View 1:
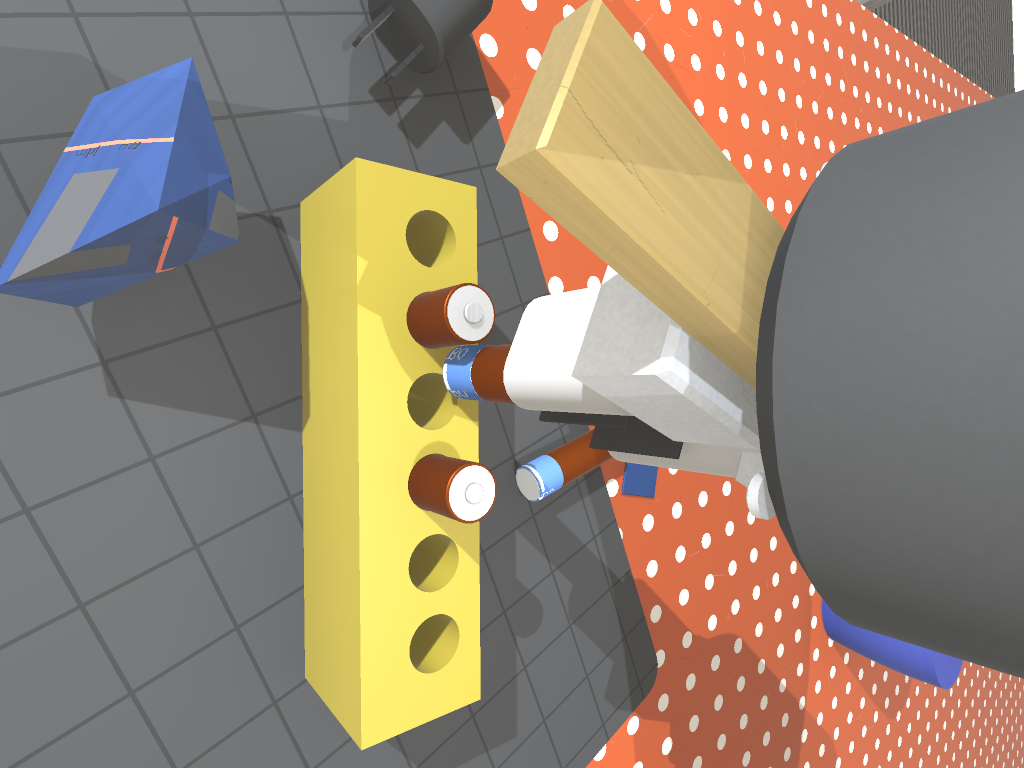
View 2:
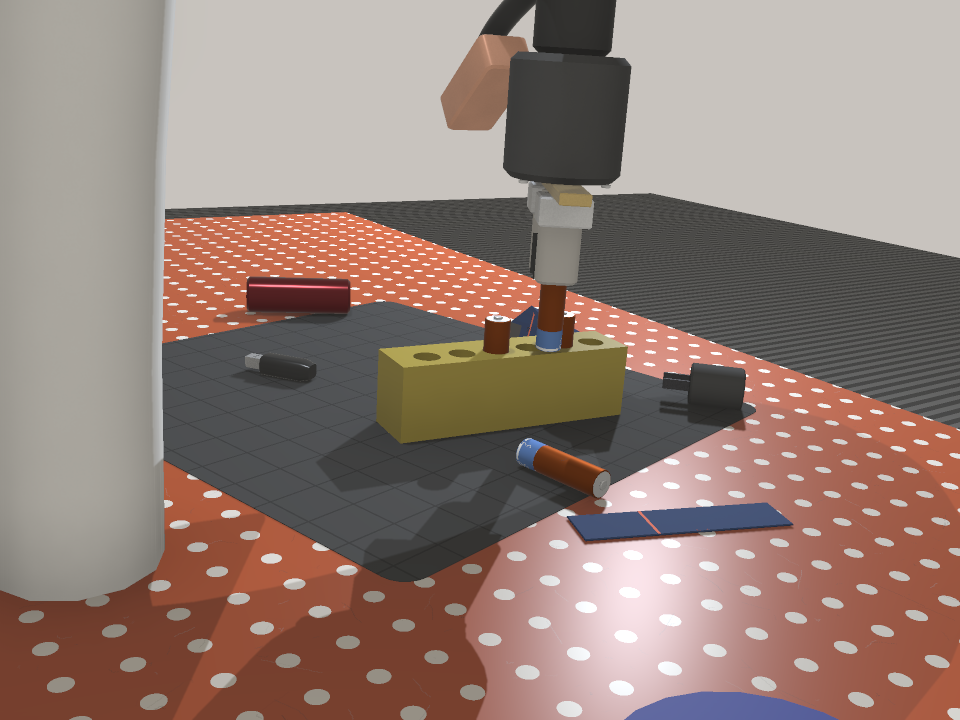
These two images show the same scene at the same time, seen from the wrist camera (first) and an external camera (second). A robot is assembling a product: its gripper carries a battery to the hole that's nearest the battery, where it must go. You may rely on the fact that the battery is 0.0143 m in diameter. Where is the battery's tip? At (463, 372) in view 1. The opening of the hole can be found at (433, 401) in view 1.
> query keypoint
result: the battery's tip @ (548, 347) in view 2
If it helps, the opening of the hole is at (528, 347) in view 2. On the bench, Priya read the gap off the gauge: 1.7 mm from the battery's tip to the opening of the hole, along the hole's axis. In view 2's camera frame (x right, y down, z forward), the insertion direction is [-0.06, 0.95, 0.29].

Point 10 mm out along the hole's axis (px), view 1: (453, 402)
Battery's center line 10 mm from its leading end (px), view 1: (488, 373)
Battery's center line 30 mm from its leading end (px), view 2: (552, 296)
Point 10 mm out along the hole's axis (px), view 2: (530, 330)
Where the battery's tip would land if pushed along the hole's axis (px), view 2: (547, 350)
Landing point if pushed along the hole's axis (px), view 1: (460, 372)
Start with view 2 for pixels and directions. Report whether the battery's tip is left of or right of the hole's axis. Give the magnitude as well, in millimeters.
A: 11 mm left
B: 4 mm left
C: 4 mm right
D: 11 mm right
D
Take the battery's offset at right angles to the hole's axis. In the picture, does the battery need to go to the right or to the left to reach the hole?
It needs to go to the left.
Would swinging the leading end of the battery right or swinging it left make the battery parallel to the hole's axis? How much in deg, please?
0°
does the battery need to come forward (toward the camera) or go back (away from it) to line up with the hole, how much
back, 3 mm
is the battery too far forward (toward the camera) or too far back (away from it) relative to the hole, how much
too far forward, 3 mm
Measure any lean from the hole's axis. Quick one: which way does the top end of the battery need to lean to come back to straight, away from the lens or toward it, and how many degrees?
Away from the lens, 5°
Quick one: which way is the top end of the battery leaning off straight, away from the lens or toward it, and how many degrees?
Toward the lens, 5°
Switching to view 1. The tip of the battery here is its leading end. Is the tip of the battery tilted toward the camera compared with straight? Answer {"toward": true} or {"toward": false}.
{"toward": true}
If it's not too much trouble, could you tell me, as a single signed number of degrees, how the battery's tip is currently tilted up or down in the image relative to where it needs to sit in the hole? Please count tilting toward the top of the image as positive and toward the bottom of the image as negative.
+2°
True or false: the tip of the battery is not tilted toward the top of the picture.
False
